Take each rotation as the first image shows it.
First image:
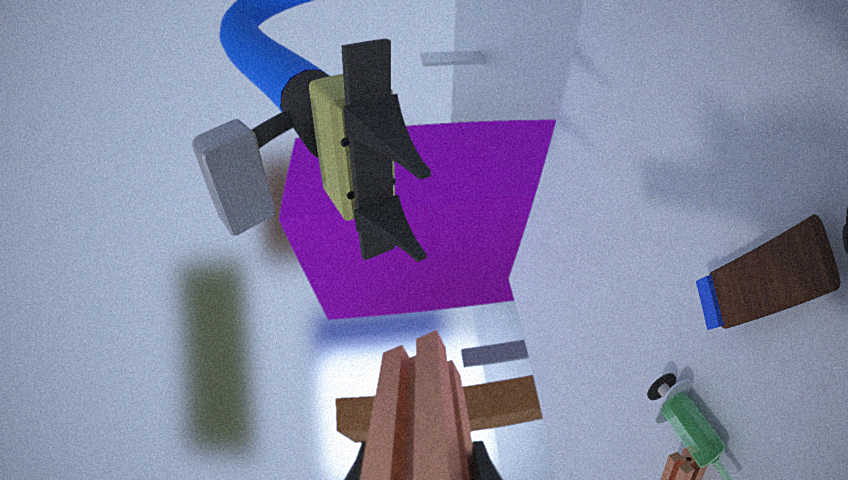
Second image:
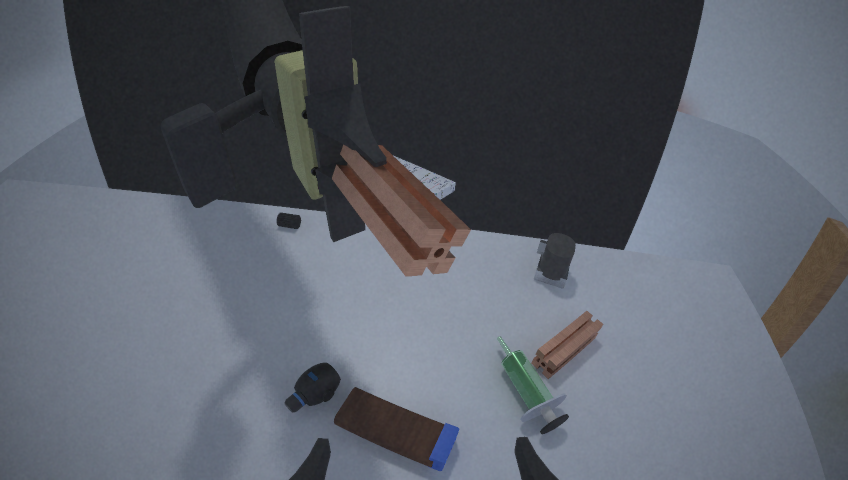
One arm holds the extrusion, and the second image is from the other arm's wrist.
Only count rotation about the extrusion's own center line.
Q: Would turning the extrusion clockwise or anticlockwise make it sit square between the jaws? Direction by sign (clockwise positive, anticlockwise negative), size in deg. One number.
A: 26
